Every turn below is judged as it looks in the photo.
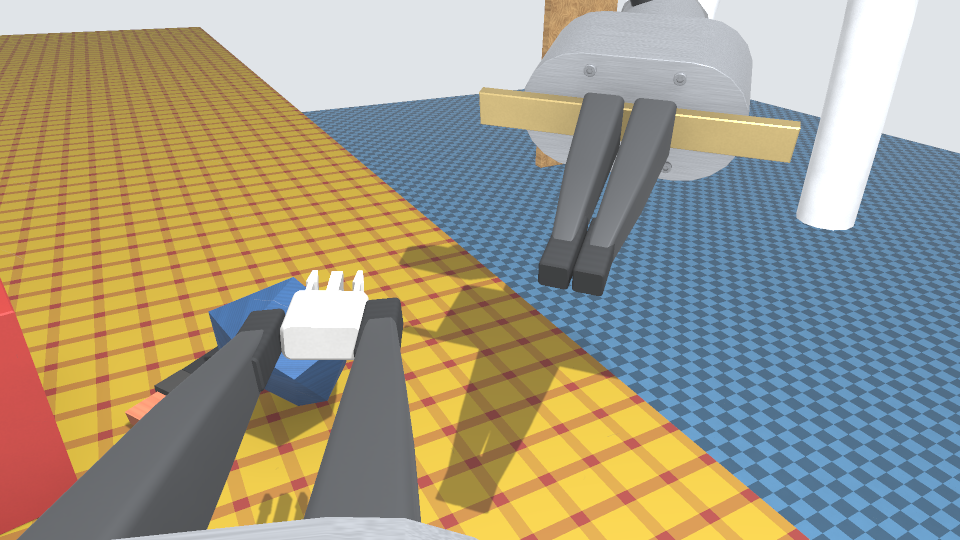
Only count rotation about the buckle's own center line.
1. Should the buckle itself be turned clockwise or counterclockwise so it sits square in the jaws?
counterclockwise
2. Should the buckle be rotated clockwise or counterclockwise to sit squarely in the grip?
counterclockwise
